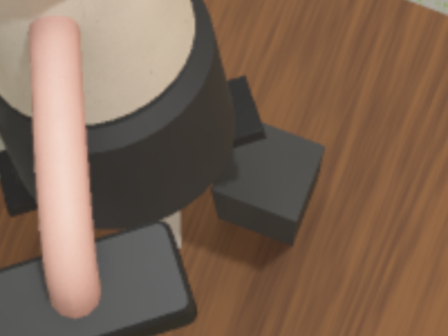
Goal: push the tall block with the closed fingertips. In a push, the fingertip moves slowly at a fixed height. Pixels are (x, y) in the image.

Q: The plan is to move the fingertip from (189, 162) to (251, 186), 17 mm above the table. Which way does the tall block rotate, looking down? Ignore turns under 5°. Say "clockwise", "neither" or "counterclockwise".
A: neither
